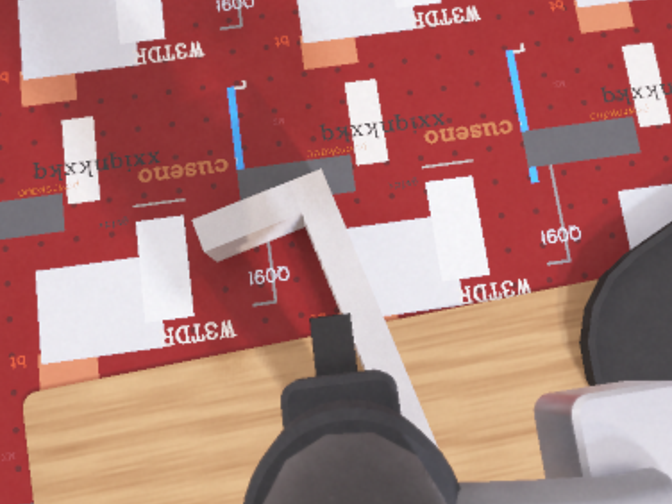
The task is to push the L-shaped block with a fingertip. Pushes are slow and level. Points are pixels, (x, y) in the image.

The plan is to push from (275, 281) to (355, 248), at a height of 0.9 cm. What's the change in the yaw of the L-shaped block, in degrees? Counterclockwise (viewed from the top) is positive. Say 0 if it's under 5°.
-17
